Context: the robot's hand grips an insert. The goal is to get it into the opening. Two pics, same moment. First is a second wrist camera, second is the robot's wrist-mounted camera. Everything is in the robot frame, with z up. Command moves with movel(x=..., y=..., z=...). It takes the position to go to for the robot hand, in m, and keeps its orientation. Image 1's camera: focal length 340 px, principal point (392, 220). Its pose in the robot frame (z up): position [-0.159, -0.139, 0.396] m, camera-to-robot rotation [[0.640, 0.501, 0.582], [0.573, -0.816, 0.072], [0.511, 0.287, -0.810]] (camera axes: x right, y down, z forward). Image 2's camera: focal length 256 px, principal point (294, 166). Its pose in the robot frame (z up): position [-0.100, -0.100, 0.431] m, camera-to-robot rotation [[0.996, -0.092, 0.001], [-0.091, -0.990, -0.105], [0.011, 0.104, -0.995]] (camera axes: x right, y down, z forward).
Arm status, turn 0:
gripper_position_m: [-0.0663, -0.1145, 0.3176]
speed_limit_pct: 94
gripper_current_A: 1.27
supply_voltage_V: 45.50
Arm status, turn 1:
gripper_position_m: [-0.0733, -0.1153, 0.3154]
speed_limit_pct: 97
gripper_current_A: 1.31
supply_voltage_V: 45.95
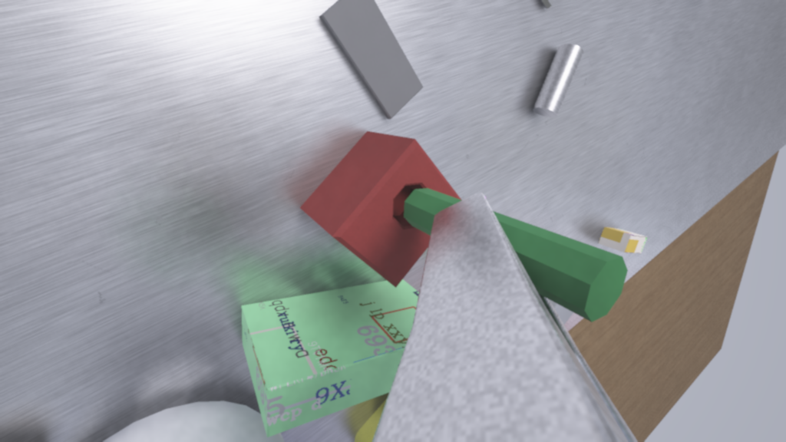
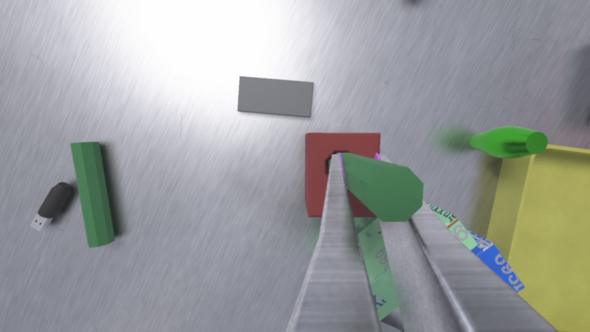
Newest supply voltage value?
45.95 V
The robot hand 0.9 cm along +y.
movel(x=-0.0733, y=-0.1063, z=0.3154)
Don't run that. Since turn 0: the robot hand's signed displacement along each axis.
[-0.0070, -0.0008, -0.0022]
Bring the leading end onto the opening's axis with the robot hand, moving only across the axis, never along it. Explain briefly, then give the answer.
Now at [-0.0733, -0.1153, 0.3154]
Move by [0.0000, -0.0009, 0.0000]
x: -0.0733 + 0.0000 = -0.0733
y: -0.1153 - 0.0009 = -0.1162
z: 0.3154 + 0.0000 = 0.3154
=> movel(x=-0.0733, y=-0.1162, z=0.3154)
